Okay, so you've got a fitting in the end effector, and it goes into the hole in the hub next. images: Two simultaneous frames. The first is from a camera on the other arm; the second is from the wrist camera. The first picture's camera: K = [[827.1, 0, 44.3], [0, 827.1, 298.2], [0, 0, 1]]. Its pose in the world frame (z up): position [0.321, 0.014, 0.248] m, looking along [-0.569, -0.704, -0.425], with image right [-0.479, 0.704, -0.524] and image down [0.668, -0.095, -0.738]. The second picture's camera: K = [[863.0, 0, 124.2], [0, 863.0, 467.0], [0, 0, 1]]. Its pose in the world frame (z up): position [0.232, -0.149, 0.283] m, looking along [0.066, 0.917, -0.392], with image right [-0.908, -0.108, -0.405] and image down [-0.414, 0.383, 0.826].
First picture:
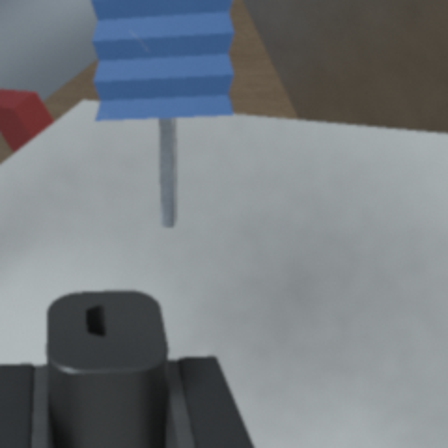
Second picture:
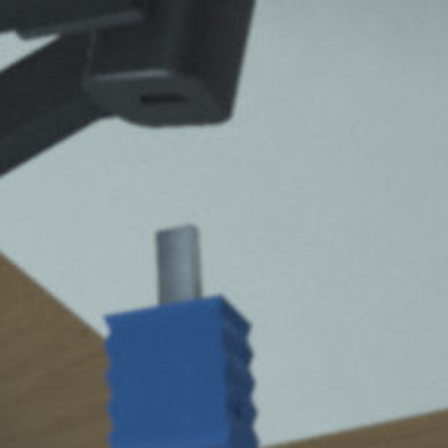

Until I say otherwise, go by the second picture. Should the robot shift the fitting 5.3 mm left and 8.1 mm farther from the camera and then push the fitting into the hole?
No. That move goes the wrong way. Tilt the fitting's tail end 13.8 degrees left and 9.9 degrees farther from the camera, pivoting on its tip. Turn it 10.1 degrees counterclockwise, as seen from its tail end. Shift the fitting 5.3 mm left and 8.1 mm closer to the camera. Then push it straight in.

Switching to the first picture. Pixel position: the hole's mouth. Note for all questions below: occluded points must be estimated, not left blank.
[95, 320]

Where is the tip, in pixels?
[169, 222]

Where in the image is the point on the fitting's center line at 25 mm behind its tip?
[166, 14]

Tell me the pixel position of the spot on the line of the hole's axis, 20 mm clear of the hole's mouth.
[91, 187]

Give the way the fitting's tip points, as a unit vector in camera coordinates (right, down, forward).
[0.05, 0.96, 0.28]

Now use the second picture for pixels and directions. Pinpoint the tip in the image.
[174, 229]

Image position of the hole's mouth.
[162, 99]

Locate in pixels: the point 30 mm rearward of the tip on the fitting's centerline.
[185, 433]

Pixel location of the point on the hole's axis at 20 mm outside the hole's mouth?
[132, 245]

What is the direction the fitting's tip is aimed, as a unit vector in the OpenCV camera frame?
[-0.04, -0.99, 0.14]

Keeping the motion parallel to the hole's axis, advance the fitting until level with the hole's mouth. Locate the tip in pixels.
[195, 128]

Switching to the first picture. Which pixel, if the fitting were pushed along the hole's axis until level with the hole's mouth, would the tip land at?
[166, 318]
